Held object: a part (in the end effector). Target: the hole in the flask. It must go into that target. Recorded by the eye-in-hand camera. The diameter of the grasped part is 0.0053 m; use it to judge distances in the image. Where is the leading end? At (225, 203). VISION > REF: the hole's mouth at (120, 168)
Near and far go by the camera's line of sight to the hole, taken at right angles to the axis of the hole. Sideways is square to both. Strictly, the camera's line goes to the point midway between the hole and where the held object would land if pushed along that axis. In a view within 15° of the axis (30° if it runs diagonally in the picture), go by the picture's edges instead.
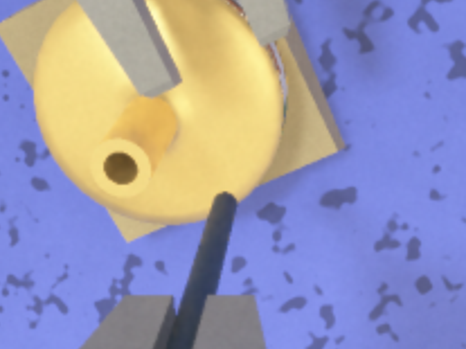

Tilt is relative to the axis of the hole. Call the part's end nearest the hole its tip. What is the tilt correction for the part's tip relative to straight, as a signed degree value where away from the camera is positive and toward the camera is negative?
-7°
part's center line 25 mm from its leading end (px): (214, 241)
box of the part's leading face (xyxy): [212, 191, 237, 215]
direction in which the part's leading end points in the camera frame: [0.00, -0.41, 0.91]
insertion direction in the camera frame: [0.05, -0.51, 0.86]
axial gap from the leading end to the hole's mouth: 0.5 mm
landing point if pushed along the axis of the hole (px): (225, 202)
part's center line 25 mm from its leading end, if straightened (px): (208, 254)
